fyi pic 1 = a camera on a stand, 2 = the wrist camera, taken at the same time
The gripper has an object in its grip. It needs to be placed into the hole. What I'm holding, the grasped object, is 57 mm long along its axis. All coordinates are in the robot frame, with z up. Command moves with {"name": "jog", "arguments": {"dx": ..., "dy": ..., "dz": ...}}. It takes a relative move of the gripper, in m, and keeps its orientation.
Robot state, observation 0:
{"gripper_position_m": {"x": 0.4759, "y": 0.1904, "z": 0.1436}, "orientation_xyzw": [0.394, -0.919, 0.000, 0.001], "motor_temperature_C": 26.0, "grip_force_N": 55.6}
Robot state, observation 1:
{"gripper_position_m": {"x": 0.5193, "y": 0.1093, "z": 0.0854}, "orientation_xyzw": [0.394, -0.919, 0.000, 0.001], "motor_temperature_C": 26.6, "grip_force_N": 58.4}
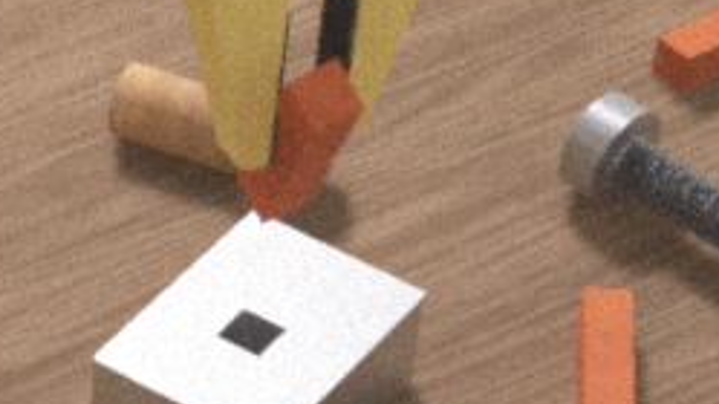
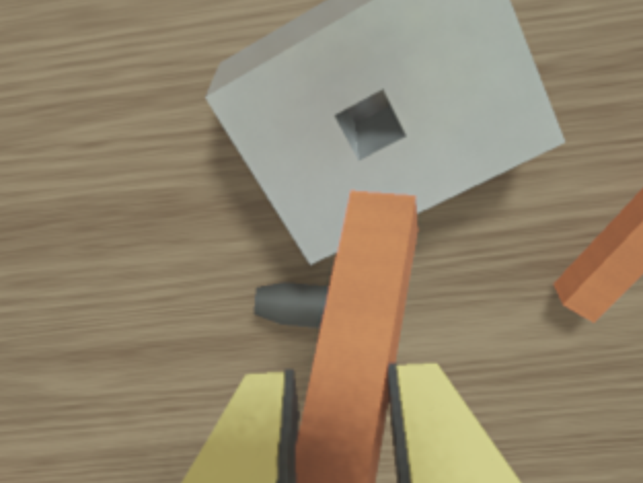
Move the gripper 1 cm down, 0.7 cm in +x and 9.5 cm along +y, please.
{"name": "jog", "arguments": {"dx": 0.0070, "dy": 0.0950, "dz": -0.0100}}
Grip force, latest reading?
58.4 N
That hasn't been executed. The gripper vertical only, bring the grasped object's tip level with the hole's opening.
{"name": "jog", "arguments": {"dx": 0.0000, "dy": 0.0000, "dz": -0.0363}}
